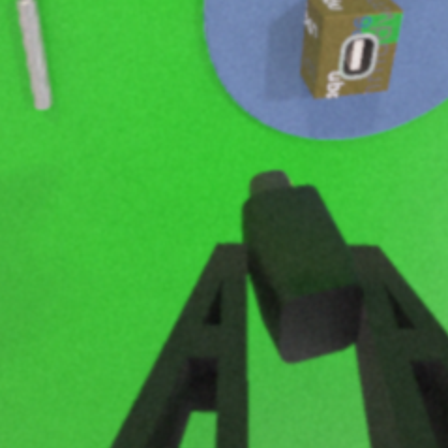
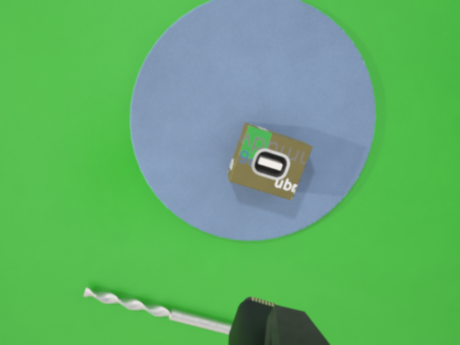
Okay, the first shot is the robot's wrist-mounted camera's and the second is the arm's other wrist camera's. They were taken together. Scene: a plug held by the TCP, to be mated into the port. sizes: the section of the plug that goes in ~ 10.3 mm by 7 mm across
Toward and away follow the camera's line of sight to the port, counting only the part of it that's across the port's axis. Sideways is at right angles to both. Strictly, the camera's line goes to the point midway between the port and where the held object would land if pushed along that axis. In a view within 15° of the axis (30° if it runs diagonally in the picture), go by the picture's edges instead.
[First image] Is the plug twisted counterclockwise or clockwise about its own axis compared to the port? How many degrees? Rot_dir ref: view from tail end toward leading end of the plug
1 degree counterclockwise
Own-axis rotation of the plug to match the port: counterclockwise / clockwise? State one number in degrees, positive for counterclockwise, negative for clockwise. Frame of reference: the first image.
-1
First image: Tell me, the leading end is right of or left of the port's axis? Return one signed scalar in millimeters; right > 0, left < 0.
-30
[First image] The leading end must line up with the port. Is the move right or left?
right
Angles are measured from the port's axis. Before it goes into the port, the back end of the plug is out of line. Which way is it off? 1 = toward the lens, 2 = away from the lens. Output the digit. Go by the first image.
1
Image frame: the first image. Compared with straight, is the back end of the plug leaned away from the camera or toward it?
Toward the camera
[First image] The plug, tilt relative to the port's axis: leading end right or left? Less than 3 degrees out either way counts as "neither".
left
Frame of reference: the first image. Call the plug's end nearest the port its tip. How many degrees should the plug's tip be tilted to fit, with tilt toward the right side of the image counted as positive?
4°
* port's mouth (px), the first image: [358, 57]
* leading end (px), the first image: [268, 193]
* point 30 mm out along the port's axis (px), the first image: [424, 140]
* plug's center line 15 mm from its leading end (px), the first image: [297, 266]
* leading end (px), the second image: [260, 310]
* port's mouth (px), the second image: [270, 164]
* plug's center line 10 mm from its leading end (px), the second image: [262, 336]
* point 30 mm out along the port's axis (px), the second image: [291, 190]
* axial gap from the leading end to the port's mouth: 35 mm
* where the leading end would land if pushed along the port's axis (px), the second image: [246, 248]
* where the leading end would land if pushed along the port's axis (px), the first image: [229, 77]
